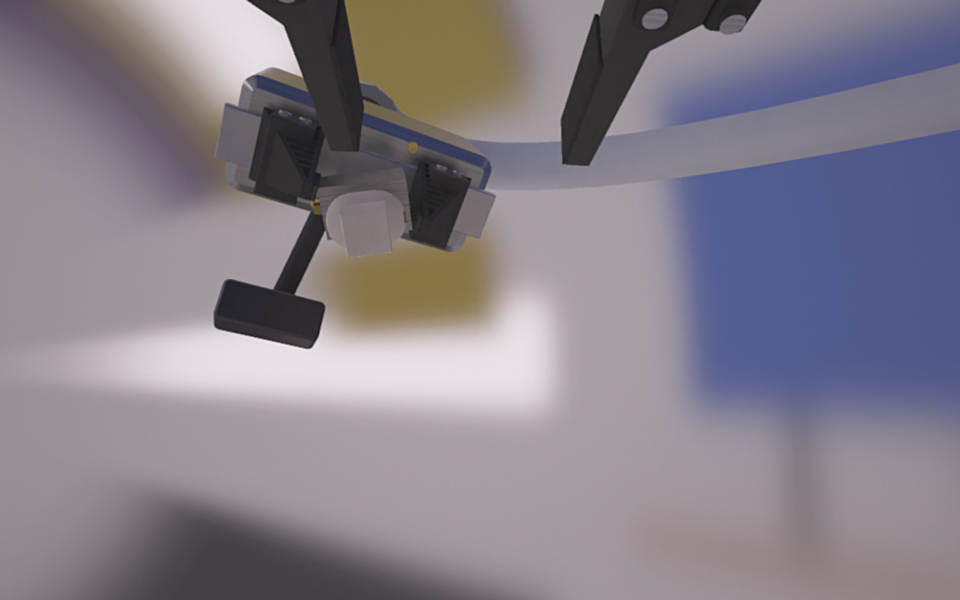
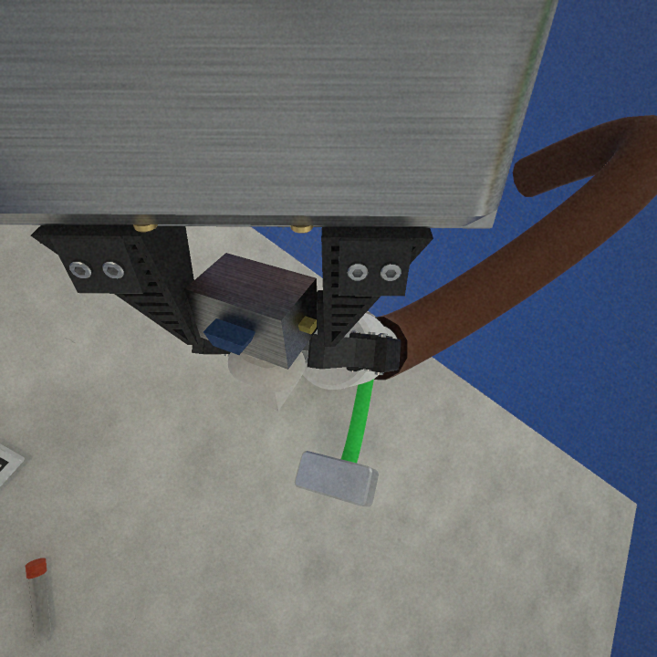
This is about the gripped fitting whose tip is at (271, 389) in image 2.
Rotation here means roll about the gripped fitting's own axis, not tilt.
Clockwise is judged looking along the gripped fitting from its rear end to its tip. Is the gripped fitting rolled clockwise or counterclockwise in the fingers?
Clockwise
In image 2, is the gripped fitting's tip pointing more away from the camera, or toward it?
Away
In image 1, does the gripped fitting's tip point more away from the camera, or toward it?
Toward
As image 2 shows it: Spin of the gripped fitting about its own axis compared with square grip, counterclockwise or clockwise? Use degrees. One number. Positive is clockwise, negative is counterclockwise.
25
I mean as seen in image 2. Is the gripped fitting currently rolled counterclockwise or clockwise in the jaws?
Clockwise
